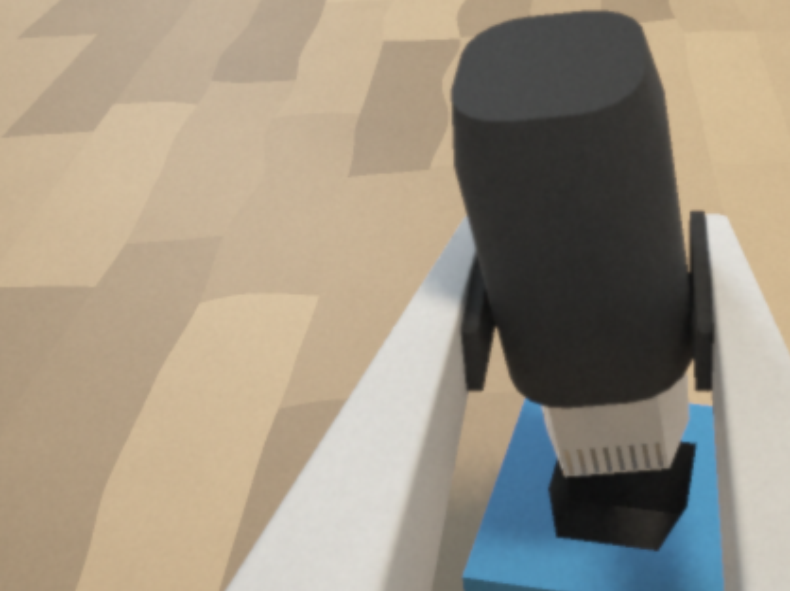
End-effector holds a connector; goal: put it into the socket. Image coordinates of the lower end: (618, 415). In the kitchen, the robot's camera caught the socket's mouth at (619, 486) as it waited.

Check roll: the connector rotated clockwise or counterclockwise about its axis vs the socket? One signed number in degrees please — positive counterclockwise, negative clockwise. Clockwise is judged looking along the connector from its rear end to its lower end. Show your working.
Across its lower end, its midline runs from (548, 421) to (689, 409)
Matched to the socket, that would run from (550, 412) to (688, 418)
So it's rolled about 9° counterclockwise
Final answer: 9
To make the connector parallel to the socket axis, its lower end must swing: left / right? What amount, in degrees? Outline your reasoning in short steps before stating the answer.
Lower end at (618, 415)
30 mm back along its center line: (573, 184)
If it were straight, that would be at (614, 165)
The difference has a component of 40.2 px left
At about 11.35 px/mm, that's 40.2 / 11.35 = 3.5 mm
Its rear end leans asin(3.5 / 30) = 7° that way, so its lower end points right
Final answer: 7° left
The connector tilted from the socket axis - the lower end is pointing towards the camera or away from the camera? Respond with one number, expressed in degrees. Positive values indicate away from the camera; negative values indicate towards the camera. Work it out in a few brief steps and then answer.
If it were straight, the connector would be seen about 44° from end-on
It's seen about 40° from end-on
Its rear end leans 44 - 40 = 4° towards the camera, so its lower end points away from the camera
Final answer: 4
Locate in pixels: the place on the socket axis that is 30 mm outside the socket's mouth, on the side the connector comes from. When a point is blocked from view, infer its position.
(615, 257)
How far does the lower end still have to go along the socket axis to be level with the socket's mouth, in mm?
10.1 mm
